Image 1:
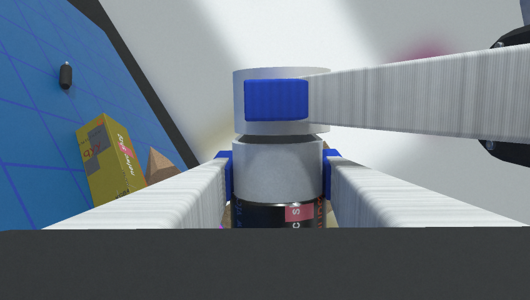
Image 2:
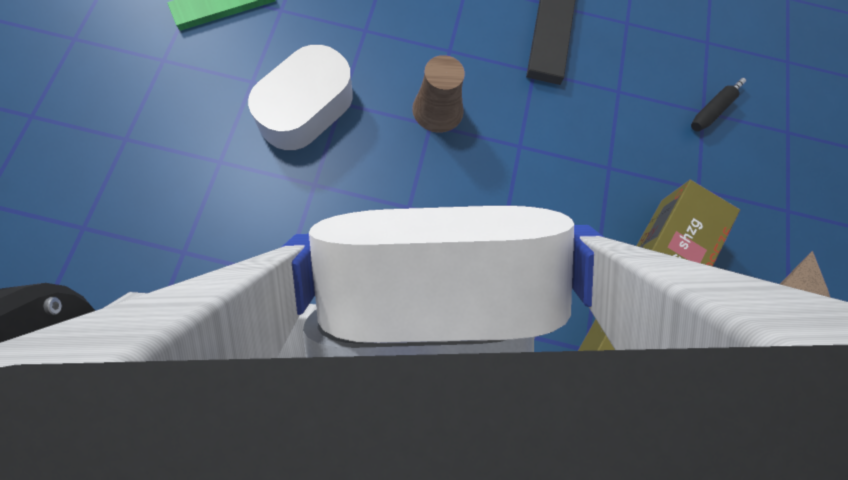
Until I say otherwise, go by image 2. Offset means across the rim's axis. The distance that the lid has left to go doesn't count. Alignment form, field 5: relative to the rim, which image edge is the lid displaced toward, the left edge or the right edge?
Right edge
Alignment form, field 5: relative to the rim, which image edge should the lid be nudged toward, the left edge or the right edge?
Left edge
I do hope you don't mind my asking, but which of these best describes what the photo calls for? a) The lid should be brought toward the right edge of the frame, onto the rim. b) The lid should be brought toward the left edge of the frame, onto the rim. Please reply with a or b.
b
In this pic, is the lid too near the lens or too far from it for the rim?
Too near
